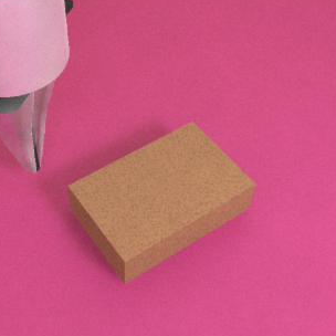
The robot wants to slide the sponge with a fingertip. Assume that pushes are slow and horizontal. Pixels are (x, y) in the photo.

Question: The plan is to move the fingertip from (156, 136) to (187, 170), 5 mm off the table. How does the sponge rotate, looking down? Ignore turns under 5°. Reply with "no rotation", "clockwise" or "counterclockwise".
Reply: clockwise
